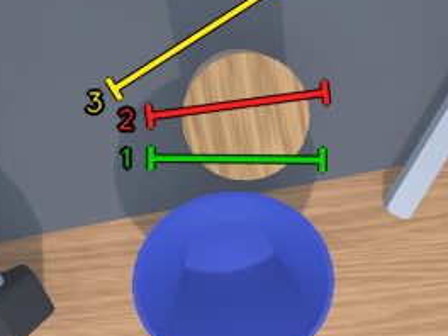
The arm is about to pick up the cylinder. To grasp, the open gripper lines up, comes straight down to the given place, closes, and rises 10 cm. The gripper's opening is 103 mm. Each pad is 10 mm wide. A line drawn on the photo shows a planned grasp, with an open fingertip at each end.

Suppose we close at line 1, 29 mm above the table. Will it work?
No.
